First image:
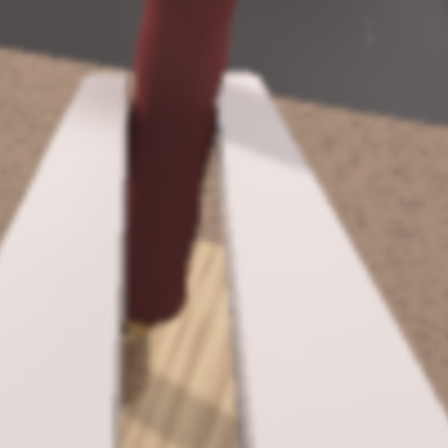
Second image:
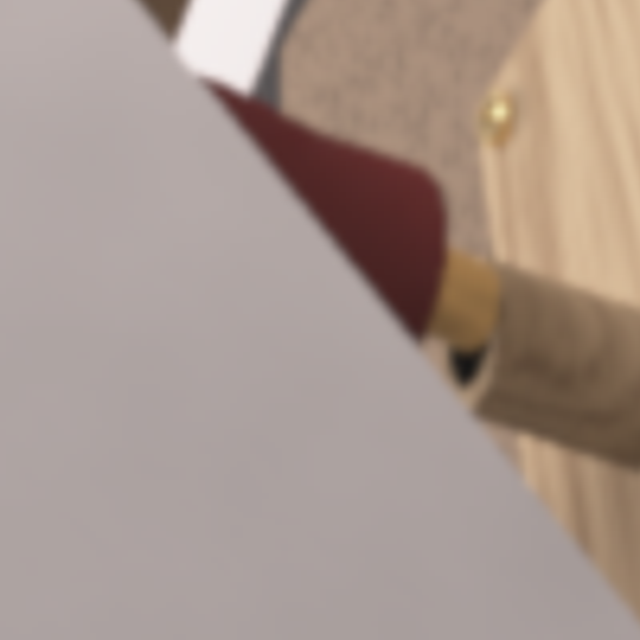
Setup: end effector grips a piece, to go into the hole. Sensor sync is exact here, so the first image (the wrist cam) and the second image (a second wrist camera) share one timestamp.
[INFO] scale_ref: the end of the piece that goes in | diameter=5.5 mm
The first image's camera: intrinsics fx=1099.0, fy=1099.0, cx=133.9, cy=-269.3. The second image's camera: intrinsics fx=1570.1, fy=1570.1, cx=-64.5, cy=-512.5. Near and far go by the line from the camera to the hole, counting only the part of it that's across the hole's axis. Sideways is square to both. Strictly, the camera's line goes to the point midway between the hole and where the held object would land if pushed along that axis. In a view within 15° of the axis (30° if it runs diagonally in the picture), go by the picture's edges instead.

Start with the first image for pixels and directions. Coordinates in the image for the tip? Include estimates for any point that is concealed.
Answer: (140, 322)
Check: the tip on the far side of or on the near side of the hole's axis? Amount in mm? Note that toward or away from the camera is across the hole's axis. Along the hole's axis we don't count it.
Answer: 2 mm to the near side
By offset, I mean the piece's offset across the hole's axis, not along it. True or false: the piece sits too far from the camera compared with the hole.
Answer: False
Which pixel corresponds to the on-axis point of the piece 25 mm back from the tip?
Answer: (160, 189)
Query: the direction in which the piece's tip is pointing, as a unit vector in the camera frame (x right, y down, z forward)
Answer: [-0.12, 0.95, 0.30]
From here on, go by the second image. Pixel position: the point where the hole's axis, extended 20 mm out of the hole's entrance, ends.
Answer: (176, 233)
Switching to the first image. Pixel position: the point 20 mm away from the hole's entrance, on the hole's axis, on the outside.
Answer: (117, 206)
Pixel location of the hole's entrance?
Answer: (119, 318)
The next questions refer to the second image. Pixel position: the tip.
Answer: (476, 306)
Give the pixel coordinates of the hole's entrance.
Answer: (469, 332)
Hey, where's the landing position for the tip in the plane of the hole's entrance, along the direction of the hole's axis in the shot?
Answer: (494, 312)
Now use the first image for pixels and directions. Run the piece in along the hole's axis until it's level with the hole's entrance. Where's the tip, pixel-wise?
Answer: (140, 328)
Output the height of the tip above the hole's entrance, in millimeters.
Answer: 1
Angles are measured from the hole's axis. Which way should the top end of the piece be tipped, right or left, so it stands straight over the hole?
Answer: It should be tipped left.
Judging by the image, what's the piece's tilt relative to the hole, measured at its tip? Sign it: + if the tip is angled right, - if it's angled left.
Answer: -7.6°
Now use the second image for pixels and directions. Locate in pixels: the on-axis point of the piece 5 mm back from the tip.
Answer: (406, 276)
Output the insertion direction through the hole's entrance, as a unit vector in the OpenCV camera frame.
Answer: [0.95, 0.30, -0.05]
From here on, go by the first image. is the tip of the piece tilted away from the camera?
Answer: yes
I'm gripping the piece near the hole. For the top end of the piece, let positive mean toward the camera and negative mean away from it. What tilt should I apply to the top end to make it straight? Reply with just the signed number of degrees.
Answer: -5.2
